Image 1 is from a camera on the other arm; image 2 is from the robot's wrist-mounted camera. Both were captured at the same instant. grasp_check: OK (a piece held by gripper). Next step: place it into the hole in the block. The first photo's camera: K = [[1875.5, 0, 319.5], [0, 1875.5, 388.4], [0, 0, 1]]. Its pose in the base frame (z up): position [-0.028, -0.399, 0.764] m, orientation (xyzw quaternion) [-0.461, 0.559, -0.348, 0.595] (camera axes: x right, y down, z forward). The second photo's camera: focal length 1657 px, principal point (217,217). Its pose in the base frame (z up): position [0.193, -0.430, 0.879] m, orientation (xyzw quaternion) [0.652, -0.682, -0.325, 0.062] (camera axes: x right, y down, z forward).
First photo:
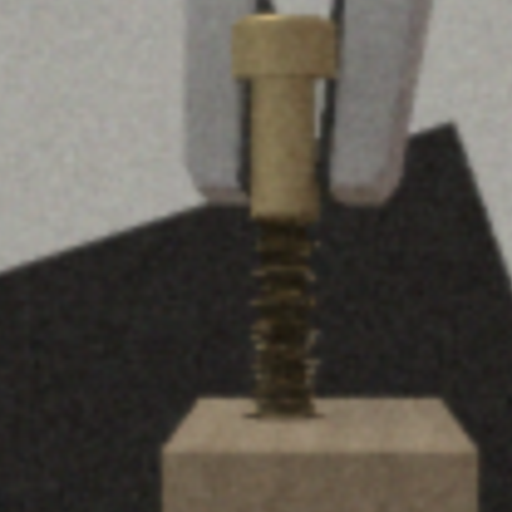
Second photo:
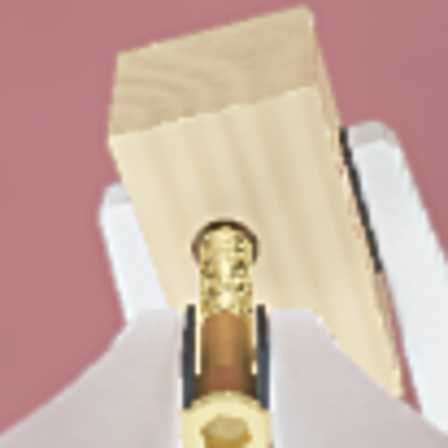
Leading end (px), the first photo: (284,414)
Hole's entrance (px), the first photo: (284,416)
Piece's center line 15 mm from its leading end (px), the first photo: (284,213)
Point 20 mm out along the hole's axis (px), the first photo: (284,147)
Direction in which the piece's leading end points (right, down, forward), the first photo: [0.00, 1.00, 0.08]
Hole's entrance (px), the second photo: (225,248)
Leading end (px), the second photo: (225,249)
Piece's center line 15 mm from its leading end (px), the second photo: (225,336)
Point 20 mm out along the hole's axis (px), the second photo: (225,368)
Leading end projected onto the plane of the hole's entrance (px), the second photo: (225,248)
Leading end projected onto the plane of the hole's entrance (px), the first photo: (284,416)
